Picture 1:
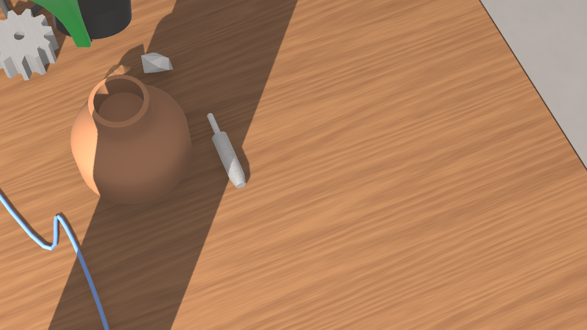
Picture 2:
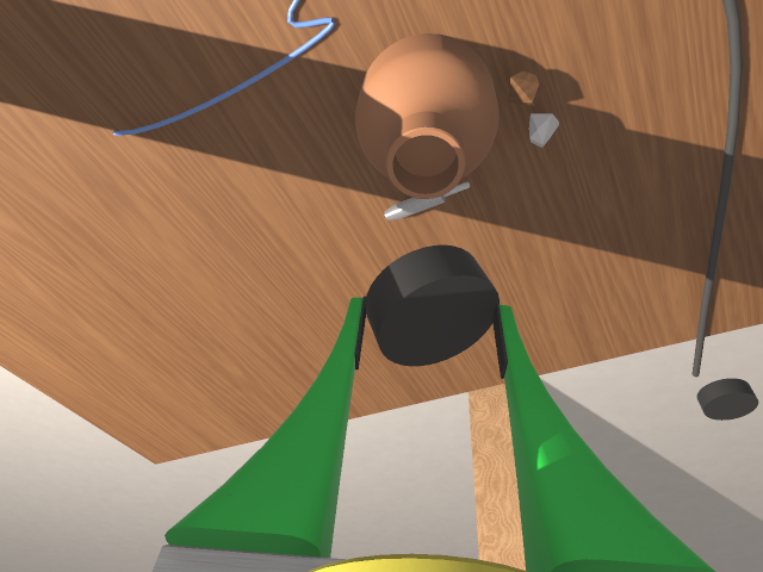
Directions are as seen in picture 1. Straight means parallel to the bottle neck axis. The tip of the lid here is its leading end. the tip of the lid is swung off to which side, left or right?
left
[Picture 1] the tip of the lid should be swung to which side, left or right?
right
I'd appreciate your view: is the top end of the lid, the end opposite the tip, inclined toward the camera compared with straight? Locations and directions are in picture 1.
No
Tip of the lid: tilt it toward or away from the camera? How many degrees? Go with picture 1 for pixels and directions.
Away, 20°
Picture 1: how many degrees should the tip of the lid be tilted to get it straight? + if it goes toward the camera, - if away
-20°
